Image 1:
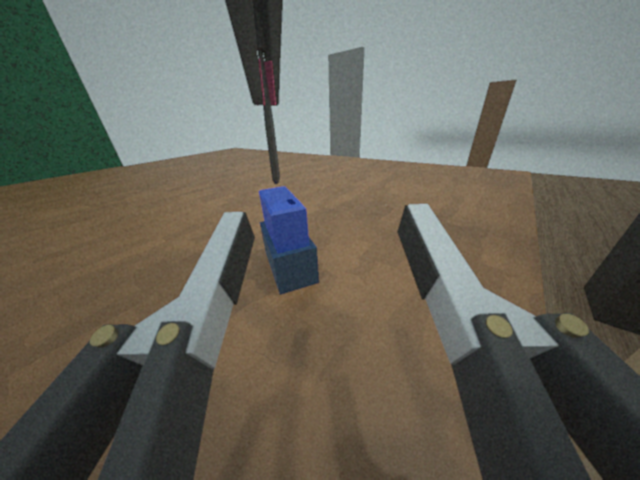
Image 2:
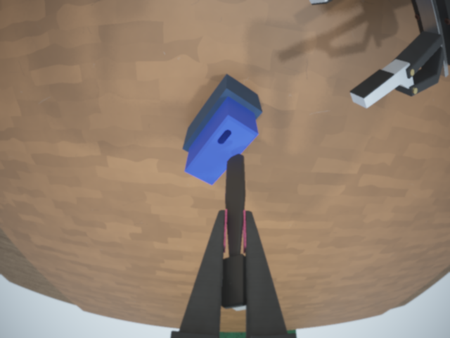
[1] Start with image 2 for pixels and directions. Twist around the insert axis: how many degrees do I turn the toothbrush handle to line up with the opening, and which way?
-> 25°, counterclockwise
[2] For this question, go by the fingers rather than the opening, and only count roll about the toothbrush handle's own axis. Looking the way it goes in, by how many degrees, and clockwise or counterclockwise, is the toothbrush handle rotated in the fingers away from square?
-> It's rotated 32° counterclockwise away from square.
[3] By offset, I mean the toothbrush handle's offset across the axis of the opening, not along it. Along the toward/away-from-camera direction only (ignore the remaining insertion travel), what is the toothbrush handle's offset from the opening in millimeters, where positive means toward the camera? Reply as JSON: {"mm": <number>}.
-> {"mm": -5.5}
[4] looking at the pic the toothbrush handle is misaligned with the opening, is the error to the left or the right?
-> to the right
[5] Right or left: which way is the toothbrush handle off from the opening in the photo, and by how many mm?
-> Right, 8.0 mm
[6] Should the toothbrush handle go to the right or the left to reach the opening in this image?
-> The left
